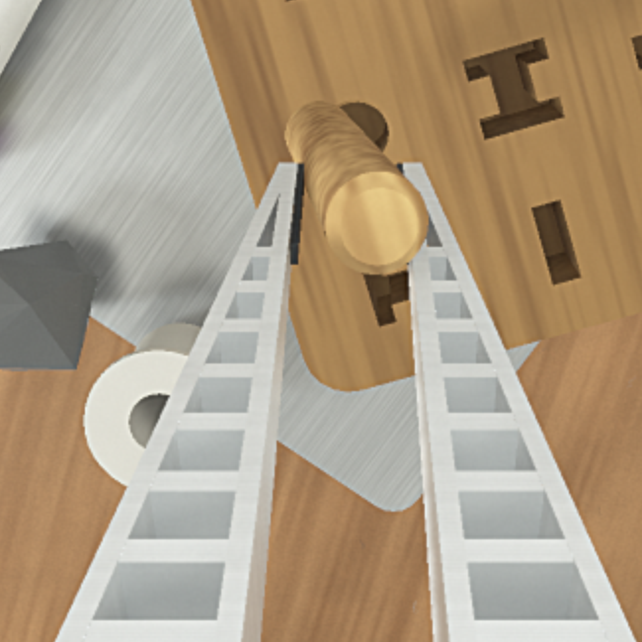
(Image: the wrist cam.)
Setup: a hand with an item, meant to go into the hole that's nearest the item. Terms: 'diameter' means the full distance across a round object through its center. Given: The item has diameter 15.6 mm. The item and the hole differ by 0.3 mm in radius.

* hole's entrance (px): [356, 134]
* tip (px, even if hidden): [318, 132]
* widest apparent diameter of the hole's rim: 64 px
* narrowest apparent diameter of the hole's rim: 62 px
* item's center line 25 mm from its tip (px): [331, 152]
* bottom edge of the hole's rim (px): [356, 165]
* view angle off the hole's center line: 12°
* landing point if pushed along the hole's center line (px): [320, 118]
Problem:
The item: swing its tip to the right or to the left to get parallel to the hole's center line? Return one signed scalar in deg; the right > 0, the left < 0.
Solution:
8
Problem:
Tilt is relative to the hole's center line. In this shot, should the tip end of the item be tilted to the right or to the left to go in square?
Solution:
It should be tilted to the right.
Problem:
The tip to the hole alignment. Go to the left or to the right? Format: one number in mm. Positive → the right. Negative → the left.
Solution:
9
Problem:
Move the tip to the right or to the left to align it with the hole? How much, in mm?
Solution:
9 mm right
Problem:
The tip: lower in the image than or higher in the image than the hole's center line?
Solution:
higher
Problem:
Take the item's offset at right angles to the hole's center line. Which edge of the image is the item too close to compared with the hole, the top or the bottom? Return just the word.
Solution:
top
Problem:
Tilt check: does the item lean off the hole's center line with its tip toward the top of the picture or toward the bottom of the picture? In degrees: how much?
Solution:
2° down
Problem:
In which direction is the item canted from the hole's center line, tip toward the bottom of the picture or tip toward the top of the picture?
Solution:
down
